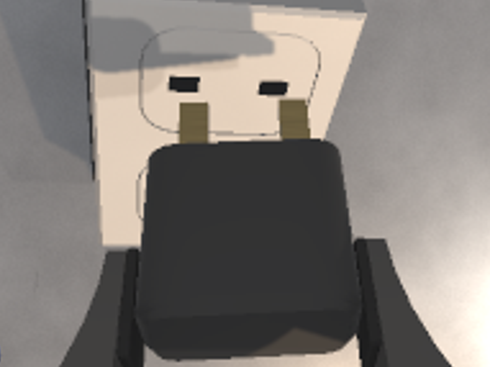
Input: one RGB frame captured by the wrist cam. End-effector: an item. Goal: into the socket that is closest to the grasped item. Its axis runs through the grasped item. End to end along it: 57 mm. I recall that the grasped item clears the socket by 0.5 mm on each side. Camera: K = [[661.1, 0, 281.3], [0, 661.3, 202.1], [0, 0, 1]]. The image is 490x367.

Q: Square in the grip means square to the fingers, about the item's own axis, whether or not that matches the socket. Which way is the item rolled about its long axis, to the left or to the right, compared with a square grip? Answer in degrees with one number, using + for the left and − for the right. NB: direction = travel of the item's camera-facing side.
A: 0
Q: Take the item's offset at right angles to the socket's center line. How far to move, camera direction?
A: 5.5 mm away from the camera.
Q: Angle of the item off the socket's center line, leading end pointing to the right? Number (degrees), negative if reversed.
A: +4
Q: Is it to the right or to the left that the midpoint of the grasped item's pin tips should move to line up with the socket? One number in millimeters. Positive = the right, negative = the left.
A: -2.8
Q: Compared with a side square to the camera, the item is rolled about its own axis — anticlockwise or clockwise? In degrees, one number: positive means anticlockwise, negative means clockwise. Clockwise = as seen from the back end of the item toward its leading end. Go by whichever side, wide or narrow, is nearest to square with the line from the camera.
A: +1
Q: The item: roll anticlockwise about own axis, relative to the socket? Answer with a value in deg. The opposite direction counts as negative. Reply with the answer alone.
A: +10
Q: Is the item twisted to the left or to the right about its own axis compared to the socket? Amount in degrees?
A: 10 degrees left
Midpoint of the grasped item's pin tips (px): (243, 105)
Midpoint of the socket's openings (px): (229, 86)
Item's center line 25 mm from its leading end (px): (246, 192)
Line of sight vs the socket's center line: 44 degrees
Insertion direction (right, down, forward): [-0.13, -0.80, 0.59]
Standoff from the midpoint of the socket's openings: 12.4 mm
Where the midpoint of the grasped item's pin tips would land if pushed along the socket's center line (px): (238, 68)
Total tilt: 4 degrees
